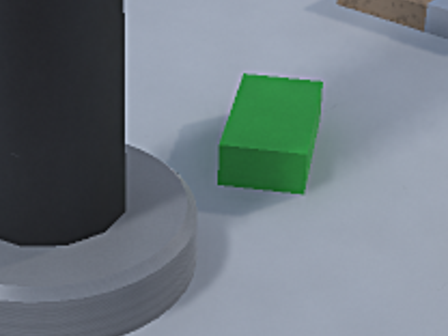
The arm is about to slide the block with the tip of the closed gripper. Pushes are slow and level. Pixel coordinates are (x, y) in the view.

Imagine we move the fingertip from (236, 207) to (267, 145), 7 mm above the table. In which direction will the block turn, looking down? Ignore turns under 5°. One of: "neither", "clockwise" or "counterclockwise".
neither
